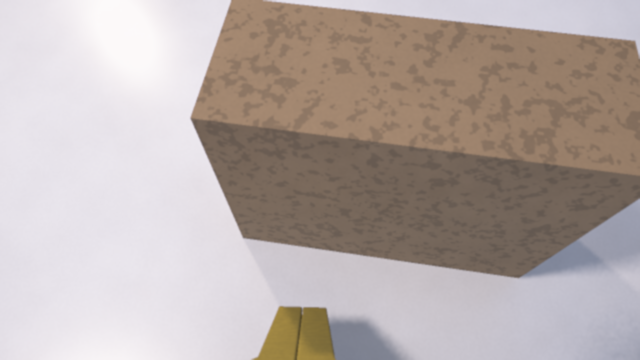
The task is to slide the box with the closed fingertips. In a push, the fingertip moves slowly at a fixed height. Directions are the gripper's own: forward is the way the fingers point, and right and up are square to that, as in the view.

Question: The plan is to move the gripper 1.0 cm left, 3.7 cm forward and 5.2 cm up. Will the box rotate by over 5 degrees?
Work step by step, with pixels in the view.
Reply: The push goes from (302, 329) to (283, 144).
In the view, it goes mostly up.
The center of mass is at (398, 160). Projected to the push's height, it's at (391, 182).
The push's line passes left of the center of mass.
Pushing up, left of the center of mass, turns it clockwise.
Answer: Yes.
